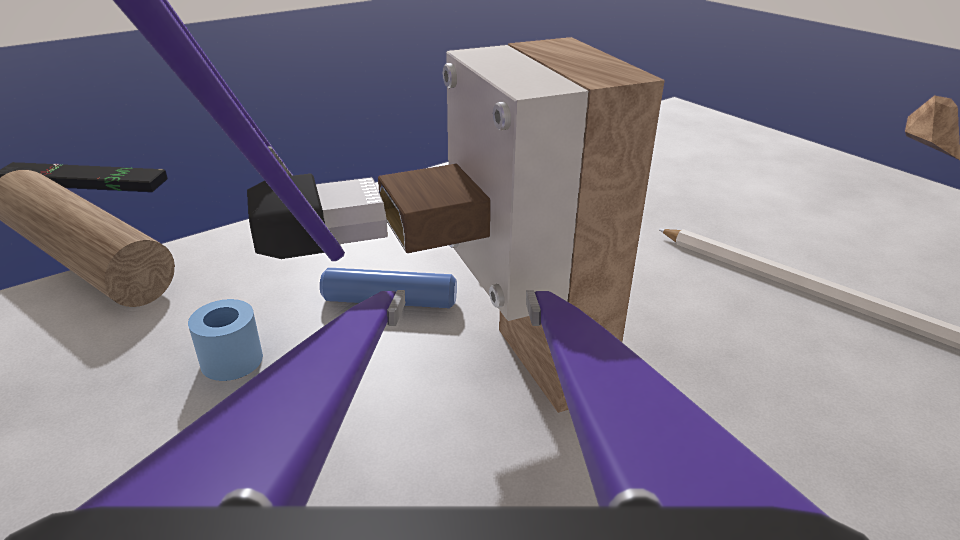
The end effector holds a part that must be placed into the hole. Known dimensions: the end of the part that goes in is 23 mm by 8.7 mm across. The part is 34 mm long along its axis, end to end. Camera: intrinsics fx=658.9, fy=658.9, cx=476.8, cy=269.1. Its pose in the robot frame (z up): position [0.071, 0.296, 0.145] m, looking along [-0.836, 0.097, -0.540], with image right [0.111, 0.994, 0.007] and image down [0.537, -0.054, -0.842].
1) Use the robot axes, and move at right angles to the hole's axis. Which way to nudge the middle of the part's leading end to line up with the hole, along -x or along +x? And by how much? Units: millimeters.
0 mm
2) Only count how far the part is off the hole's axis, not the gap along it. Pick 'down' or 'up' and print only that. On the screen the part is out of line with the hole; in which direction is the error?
up
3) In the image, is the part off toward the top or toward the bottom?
Top
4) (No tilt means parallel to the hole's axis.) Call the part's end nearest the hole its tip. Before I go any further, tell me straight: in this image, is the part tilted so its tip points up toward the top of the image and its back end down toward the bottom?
No
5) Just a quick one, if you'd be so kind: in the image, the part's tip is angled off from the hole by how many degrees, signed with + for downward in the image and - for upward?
+2°
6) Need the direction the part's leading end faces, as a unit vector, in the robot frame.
[-0.20, 0.98, 0.00]
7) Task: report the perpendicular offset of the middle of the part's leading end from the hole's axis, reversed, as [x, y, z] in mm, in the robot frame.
[0.2, 0.0, -3.6]
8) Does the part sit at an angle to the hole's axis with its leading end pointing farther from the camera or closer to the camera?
Closer
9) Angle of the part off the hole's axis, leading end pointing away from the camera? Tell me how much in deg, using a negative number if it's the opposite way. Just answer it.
-4
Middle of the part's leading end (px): [379, 203]
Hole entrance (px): [391, 213]
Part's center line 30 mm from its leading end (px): [266, 218]
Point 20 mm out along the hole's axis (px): [320, 226]
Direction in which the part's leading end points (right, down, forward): [0.95, -0.16, 0.26]
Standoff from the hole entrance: 3 mm
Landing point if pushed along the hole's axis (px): [390, 201]
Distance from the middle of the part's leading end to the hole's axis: 4 mm
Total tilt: 5 degrees
